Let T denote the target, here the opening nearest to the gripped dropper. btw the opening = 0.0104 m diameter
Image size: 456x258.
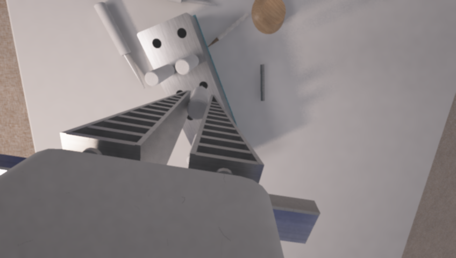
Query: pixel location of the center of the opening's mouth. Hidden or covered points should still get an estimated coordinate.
(203, 85)
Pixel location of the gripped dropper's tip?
(201, 86)
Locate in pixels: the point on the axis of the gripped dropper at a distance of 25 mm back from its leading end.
(201, 89)
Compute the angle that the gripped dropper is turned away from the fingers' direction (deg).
8
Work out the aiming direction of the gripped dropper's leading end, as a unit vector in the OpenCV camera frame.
[-0.09, -0.33, 0.94]
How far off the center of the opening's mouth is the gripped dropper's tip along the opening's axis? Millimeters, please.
Can't tell exactly when looking along the axis: roughly 16 to 42 mm. A look from the side would settle it.
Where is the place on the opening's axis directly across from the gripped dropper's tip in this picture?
(201, 89)
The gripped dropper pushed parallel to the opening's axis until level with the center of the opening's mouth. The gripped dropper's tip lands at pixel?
(203, 82)
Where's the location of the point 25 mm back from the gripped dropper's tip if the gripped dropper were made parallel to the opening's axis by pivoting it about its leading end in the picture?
(198, 91)
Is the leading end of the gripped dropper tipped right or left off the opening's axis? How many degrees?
6° left
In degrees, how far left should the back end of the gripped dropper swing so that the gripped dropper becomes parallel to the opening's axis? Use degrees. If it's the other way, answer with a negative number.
6
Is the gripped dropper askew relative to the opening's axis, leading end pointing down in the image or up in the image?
down
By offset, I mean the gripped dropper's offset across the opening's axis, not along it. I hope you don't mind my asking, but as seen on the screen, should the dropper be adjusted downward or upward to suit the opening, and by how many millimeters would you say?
Downward, 3.7 mm
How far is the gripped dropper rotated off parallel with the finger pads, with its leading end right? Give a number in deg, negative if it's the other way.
-5
